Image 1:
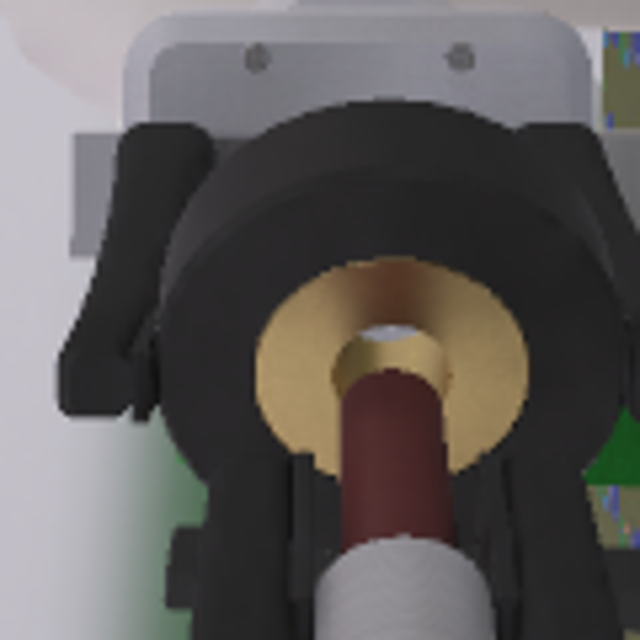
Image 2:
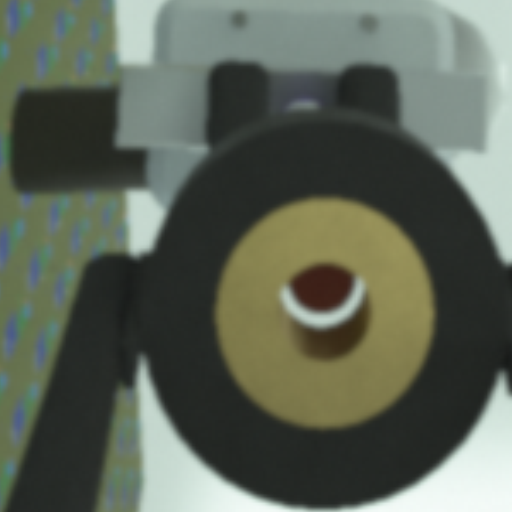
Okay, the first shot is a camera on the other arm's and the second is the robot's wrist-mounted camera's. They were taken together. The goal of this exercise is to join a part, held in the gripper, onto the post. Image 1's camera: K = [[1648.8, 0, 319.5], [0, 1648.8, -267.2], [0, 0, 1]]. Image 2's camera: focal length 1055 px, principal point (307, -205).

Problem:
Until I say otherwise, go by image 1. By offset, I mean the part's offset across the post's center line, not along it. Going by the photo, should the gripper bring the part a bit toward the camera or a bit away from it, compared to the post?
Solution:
A bit away from the camera, 1 mm.
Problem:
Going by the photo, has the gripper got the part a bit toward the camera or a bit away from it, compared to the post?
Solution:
A bit toward the camera, 1 mm.
